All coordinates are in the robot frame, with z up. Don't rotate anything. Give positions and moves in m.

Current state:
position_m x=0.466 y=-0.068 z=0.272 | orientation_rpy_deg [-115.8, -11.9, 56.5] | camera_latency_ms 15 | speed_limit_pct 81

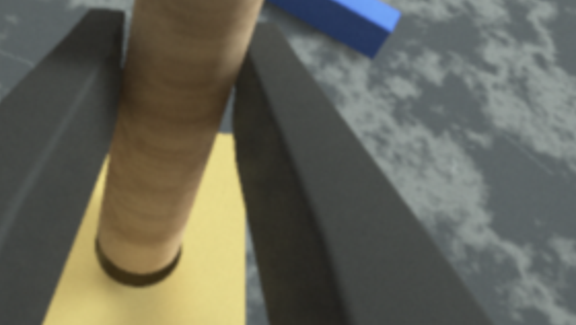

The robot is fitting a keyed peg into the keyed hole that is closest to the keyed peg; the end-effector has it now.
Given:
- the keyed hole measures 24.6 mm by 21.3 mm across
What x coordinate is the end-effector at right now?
0.466
